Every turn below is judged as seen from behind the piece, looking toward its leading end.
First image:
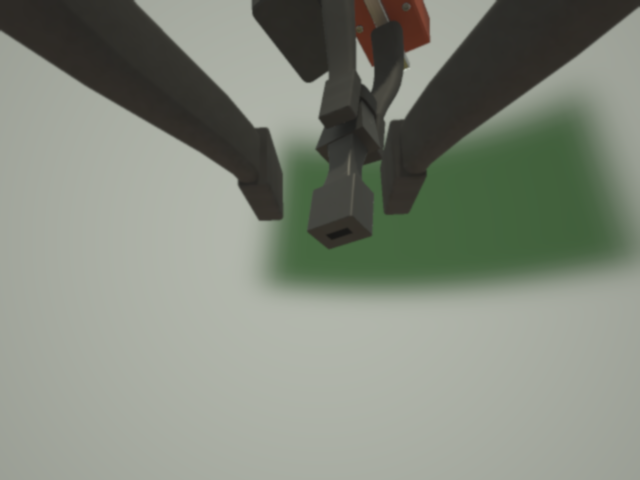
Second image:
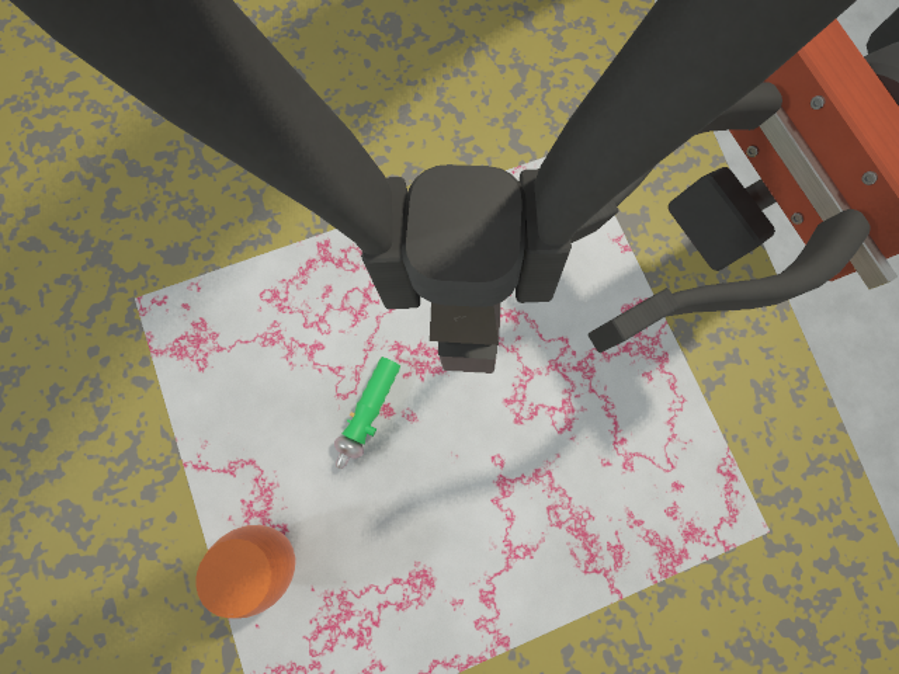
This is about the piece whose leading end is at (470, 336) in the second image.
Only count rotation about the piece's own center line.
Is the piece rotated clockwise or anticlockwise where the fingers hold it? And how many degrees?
clockwise, 6.3°
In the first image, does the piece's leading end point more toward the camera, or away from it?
toward
